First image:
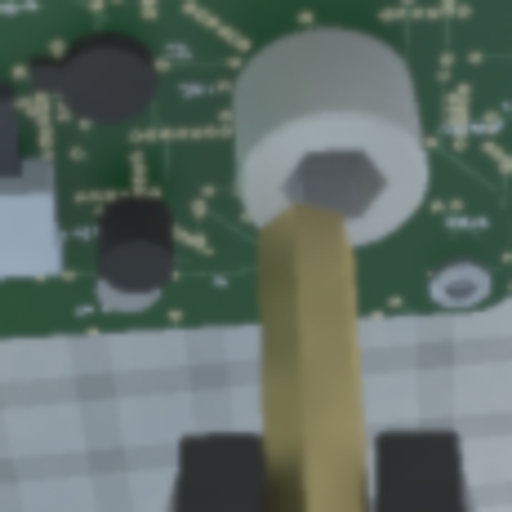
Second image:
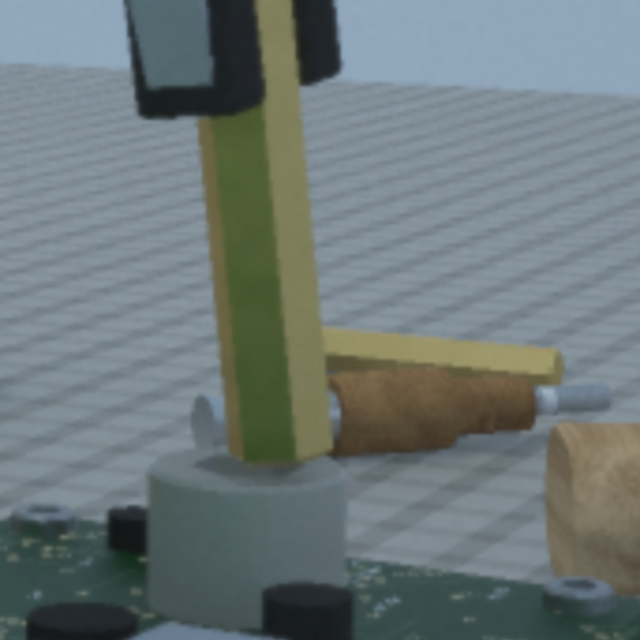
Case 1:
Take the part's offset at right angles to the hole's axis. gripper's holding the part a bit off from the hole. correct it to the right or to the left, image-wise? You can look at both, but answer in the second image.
to the left
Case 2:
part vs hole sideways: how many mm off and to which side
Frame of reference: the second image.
2 mm, right
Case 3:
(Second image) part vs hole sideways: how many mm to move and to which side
2 mm, left
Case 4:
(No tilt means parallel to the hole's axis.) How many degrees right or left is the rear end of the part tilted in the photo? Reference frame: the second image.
6° left.
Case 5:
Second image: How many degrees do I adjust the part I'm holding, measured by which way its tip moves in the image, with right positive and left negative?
-6°
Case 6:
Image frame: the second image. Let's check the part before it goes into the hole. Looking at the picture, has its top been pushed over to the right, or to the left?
Left
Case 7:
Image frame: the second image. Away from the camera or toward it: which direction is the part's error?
Toward the camera.
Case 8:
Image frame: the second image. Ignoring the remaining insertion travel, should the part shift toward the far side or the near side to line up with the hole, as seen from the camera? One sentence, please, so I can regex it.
It should shift toward the far side.
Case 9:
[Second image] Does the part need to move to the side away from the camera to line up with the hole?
Yes
